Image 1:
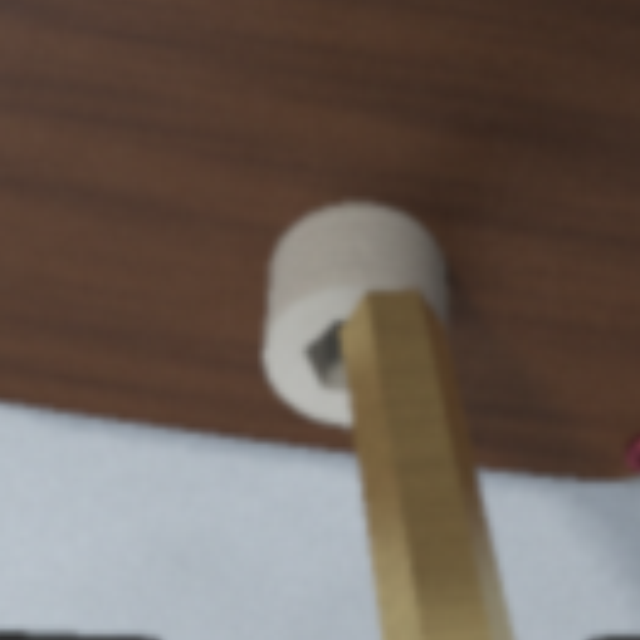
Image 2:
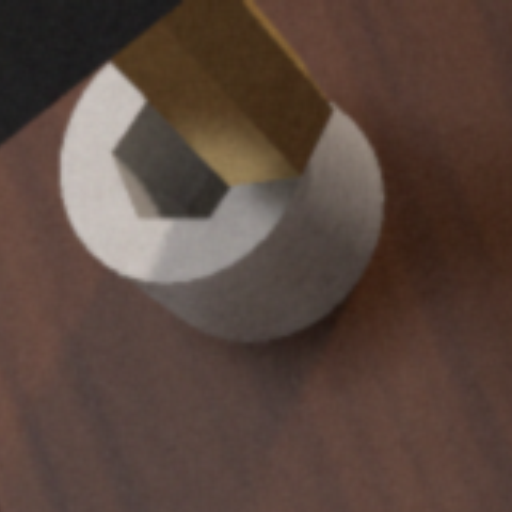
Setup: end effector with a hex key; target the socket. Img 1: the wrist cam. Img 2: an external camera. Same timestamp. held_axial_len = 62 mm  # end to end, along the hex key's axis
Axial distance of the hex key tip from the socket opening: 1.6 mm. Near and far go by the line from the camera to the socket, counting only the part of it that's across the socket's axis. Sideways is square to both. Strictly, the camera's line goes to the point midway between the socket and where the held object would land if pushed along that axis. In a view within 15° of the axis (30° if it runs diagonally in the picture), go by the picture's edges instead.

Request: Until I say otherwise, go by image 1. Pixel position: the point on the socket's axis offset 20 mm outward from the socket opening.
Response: (353, 553)
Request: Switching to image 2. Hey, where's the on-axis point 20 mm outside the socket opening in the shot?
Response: (4, 11)
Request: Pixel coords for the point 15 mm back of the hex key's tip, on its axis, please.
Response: (173, 20)
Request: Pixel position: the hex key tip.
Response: (264, 122)
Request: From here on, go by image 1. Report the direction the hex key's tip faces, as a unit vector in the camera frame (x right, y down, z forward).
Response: [-0.09, -0.41, 0.91]
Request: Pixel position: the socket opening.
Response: (356, 358)
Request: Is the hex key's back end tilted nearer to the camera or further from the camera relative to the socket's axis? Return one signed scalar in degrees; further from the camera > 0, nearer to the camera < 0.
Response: -5.0
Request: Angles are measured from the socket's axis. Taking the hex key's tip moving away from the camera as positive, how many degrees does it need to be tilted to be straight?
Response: -5.0°
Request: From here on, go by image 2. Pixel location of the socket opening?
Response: (182, 152)
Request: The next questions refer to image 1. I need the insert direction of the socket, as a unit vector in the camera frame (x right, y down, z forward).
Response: [0.00, -0.49, 0.87]
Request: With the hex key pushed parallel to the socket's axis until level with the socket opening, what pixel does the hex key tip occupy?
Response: (391, 309)
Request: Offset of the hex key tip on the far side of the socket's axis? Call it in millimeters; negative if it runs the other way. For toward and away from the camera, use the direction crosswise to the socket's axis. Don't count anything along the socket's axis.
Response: -4.8
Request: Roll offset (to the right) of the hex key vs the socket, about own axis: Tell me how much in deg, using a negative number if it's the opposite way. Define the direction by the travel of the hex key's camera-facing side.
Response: -9.9
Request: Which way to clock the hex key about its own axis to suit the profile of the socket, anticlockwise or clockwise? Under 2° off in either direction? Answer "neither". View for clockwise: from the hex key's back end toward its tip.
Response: clockwise
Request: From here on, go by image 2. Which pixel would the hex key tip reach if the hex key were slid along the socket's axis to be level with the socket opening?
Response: (277, 132)
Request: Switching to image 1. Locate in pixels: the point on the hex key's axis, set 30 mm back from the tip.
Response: (443, 611)
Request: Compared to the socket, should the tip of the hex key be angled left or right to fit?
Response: Right.
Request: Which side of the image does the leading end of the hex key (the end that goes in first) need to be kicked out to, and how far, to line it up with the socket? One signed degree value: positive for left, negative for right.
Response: -5.4°
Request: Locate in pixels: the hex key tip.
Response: (391, 324)
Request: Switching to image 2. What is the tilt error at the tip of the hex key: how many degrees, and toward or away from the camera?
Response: 6.6° away from the camera
